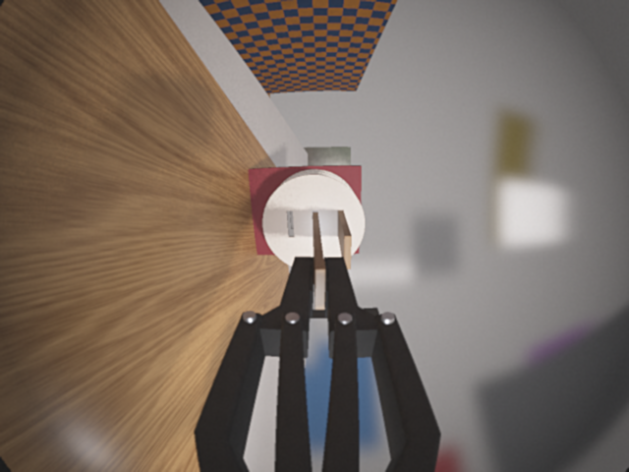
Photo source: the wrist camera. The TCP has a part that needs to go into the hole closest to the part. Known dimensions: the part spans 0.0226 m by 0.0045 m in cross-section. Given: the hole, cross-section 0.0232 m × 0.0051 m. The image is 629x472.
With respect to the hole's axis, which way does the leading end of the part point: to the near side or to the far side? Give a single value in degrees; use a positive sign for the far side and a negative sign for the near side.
1
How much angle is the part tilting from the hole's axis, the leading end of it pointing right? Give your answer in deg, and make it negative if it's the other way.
-3
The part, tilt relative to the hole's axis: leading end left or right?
left
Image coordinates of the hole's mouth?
[315, 224]
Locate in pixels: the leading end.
[315, 225]
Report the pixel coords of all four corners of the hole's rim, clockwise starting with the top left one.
[312, 210], [318, 210], [318, 237], [312, 237]
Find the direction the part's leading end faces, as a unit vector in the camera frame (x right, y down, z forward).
[-0.04, -0.35, 0.94]
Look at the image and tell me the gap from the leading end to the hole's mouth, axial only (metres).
0.0028 m
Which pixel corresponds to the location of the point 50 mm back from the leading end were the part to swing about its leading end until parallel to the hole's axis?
[313, 252]
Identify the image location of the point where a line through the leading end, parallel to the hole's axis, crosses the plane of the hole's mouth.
[315, 224]
